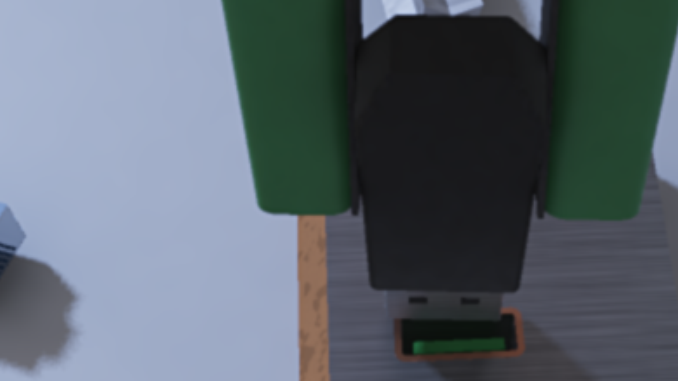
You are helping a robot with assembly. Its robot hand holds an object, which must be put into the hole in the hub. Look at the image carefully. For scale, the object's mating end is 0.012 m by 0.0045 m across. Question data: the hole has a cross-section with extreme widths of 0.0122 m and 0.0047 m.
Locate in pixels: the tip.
(443, 300)

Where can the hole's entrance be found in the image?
(458, 334)

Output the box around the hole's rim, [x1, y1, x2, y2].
[400, 313, 518, 356]

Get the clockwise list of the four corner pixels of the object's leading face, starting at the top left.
(387, 279), (500, 281), (500, 321), (385, 319)

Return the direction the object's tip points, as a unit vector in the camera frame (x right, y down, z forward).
[0.00, 0.31, 0.95]

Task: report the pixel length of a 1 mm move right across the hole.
9.5

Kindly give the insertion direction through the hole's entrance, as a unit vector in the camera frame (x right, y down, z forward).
[0.00, 0.51, 0.86]

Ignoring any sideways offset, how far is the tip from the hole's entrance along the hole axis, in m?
0.0024 m

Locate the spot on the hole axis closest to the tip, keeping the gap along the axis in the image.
(459, 322)

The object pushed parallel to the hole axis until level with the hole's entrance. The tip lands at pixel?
(443, 312)

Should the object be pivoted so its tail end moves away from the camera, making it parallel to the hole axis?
yes

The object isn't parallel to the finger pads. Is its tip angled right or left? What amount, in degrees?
0 degrees

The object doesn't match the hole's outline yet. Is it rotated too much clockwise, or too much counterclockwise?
It's rotated too much clockwise.

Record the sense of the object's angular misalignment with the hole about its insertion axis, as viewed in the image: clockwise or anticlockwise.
clockwise

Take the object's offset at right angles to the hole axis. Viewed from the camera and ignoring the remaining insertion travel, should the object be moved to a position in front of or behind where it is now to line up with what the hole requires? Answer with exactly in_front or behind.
in_front

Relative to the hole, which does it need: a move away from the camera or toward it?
toward
